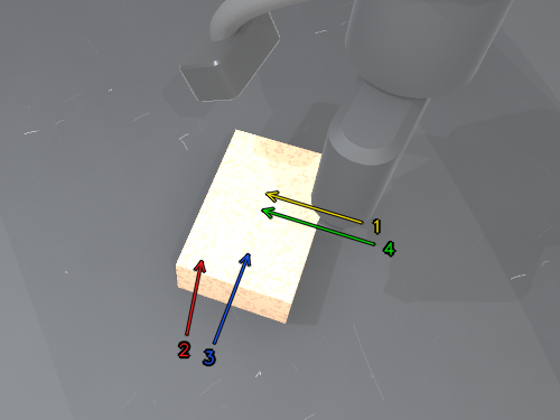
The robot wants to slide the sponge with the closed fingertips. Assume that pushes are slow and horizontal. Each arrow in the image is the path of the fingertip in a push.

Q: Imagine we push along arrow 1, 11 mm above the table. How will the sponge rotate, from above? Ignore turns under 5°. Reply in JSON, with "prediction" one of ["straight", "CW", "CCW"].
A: {"prediction": "CCW"}
